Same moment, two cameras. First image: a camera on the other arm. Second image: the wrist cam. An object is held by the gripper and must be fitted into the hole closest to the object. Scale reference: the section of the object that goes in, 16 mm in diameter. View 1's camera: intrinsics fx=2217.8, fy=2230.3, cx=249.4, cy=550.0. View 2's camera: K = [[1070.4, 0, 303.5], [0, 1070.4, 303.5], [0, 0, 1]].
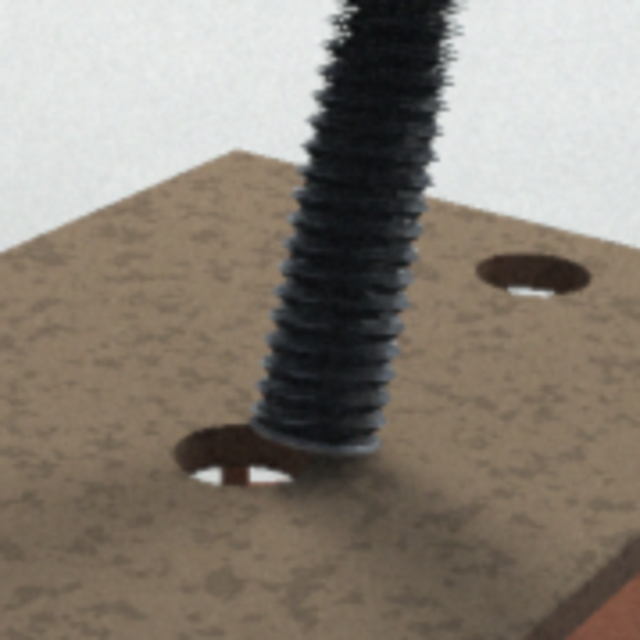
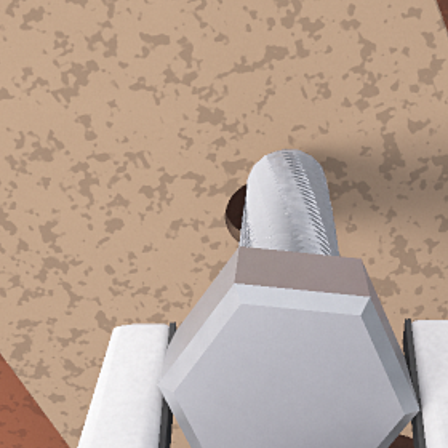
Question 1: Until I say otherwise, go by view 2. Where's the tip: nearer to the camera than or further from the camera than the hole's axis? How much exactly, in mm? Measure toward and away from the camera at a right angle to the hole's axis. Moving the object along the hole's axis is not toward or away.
Nearer, 6.4 mm

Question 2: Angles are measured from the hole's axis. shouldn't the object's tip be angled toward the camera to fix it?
yes

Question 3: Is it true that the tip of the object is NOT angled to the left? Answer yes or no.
yes

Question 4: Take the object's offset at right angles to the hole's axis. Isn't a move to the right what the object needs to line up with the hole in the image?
No

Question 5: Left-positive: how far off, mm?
-5.0 mm
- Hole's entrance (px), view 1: [242, 454]
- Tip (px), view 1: [313, 439]
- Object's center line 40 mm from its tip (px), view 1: [381, 91]
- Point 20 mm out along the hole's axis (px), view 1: [247, 292]
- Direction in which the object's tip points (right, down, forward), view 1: [-0.18, 0.94, 0.29]
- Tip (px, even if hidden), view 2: [287, 188]
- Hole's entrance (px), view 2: [266, 215]
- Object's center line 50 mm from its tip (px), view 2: [288, 266]
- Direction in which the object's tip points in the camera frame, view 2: [-0.02, -0.34, 0.94]
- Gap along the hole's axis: 2.1 mm
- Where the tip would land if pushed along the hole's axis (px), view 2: [286, 183]
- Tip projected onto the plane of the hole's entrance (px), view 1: [312, 455]
